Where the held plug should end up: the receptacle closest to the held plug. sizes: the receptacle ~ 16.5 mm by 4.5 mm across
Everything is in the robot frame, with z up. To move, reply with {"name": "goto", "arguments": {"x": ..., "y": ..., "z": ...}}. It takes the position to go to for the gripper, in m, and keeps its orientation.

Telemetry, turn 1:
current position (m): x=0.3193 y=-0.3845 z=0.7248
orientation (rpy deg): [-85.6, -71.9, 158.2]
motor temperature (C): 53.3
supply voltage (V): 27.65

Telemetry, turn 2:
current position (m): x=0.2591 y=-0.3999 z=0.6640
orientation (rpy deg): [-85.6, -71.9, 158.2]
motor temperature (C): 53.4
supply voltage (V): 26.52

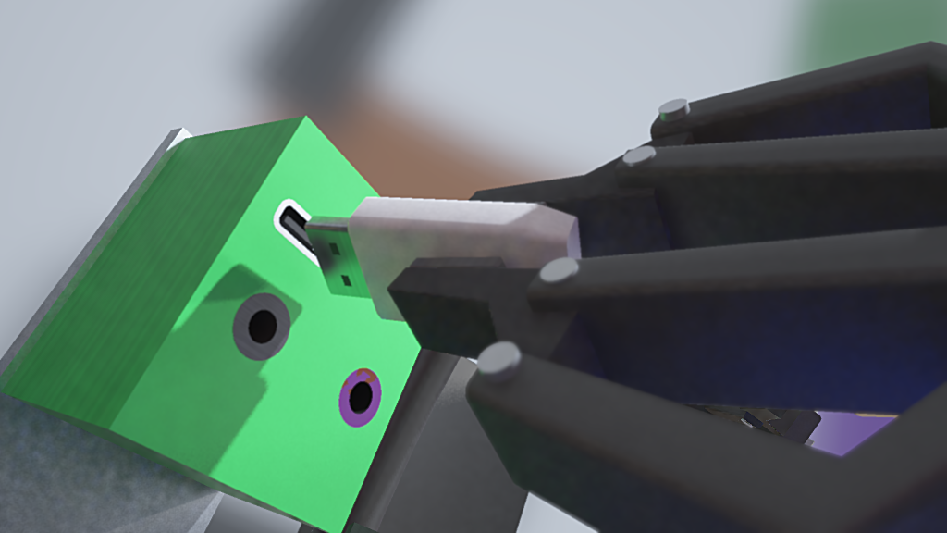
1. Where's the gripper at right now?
x=0.2591 y=-0.3999 z=0.6640
